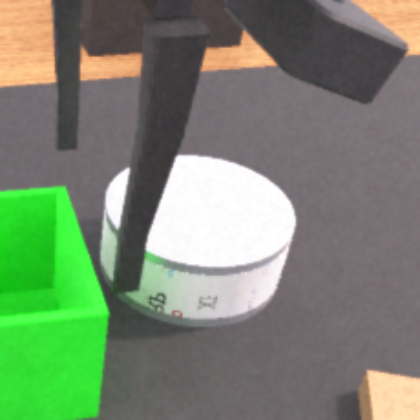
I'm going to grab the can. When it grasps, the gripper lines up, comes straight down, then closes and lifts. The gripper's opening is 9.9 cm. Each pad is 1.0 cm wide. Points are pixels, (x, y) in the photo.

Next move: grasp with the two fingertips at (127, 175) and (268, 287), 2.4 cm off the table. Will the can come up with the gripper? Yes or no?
Yes
